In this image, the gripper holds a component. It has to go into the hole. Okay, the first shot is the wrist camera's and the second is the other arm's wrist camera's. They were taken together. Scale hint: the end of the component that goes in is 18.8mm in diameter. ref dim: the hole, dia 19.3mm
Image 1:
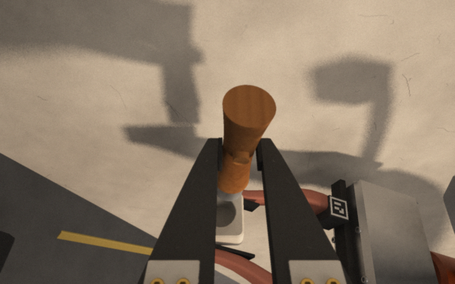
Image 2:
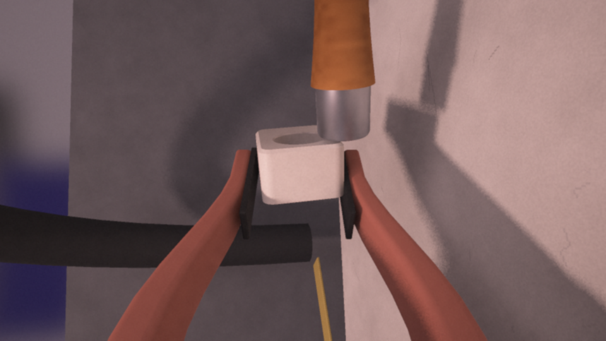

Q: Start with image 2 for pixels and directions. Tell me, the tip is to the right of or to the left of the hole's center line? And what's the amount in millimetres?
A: 16.2 mm right
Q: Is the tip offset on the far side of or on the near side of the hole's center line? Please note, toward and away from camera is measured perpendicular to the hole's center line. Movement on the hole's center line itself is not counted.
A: Near side
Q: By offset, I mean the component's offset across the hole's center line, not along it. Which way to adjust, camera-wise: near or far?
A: Far.
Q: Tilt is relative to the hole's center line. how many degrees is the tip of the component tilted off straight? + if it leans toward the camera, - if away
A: -6.0°
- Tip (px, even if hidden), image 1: x=228, y=187
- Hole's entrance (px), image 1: x=220, y=211
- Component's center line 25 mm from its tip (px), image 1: x=232, y=171
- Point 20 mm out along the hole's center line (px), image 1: x=219, y=199
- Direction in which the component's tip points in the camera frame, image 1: [-0.10, 0.53, 0.85]
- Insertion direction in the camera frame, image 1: [0.00, 0.56, 0.83]
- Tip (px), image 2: x=343, y=132
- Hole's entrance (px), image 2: x=299, y=137
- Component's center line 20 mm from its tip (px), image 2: x=342, y=76
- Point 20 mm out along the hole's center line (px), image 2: x=296, y=82
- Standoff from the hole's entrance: 1.6 mm
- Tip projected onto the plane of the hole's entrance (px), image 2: x=343, y=137
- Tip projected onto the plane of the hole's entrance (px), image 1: x=228, y=188
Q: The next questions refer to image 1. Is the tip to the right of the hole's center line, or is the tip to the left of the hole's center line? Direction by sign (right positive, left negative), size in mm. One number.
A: 5.8
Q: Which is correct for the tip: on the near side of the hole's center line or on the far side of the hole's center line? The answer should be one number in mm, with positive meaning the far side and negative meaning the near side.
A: 15.3
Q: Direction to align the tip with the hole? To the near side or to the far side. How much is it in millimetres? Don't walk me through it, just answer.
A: 15.3 mm to the near side
